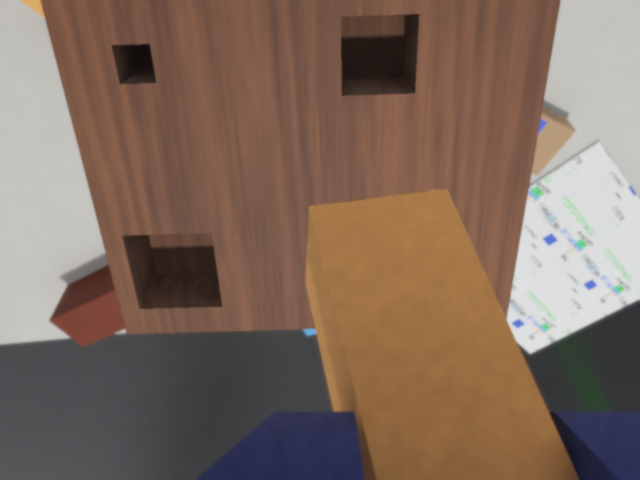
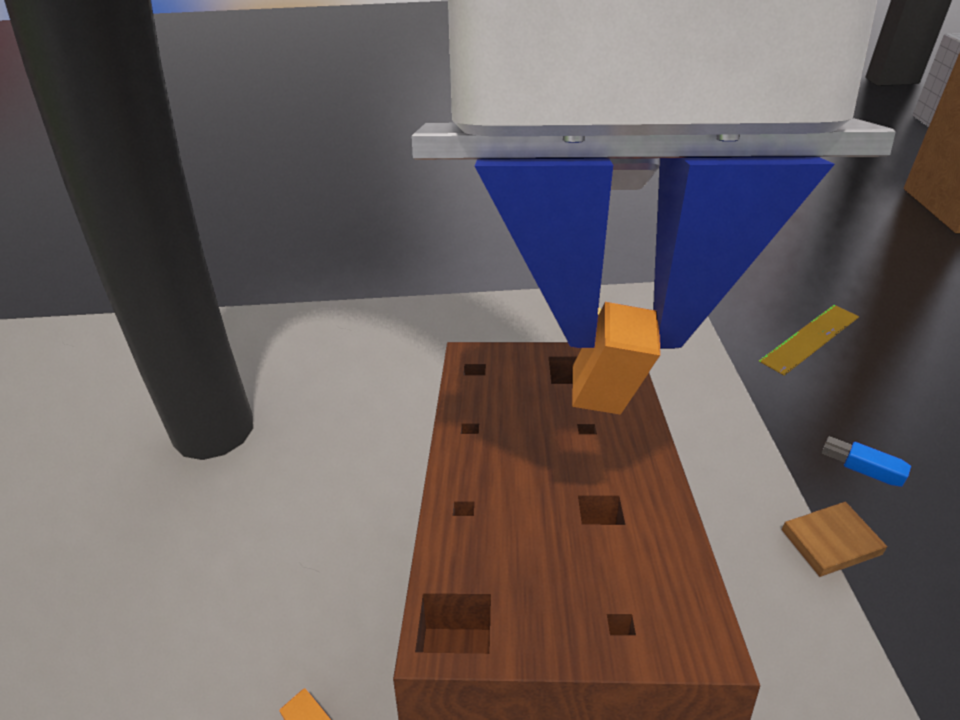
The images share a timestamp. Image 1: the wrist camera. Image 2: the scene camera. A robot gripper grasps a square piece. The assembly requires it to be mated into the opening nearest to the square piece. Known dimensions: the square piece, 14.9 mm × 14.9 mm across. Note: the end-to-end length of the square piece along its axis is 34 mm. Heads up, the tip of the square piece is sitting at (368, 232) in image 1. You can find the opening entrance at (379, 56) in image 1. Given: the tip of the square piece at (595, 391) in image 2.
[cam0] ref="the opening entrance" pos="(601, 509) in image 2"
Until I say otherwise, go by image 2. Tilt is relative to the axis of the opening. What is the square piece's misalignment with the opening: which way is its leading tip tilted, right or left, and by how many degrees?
Left, 15 degrees
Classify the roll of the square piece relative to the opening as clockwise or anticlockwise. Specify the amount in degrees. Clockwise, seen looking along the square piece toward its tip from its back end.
Clockwise, 2 deg
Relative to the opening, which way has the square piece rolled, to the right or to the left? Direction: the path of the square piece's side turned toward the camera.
Left
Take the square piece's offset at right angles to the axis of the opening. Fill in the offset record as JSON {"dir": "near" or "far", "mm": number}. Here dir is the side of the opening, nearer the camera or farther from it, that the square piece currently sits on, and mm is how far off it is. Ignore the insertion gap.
{"dir": "near", "mm": 11.3}
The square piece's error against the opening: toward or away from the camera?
Toward
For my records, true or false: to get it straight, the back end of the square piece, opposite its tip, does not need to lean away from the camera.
False
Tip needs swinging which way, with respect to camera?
Toward the camera.
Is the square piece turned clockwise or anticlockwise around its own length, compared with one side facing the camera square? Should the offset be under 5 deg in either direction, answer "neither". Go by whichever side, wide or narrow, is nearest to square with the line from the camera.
Anticlockwise
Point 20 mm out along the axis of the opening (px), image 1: (391, 76)
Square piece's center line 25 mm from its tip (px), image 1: (439, 454)
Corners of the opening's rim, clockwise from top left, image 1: (340, 16), (419, 13), (415, 93), (341, 95)
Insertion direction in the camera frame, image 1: [0.00, -0.47, 0.88]
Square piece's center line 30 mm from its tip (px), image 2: (627, 335)
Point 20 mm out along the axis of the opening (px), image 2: (604, 466)
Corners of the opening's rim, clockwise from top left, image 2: (577, 495), (619, 495), (625, 524), (581, 524)
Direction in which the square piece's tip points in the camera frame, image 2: [-0.15, 0.54, 0.83]
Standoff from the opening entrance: 57.3 mm
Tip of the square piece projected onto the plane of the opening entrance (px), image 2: (584, 529)
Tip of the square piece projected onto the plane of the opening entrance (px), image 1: (345, 108)
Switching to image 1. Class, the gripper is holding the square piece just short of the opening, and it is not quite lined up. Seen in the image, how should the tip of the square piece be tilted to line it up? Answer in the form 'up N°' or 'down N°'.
down 26°
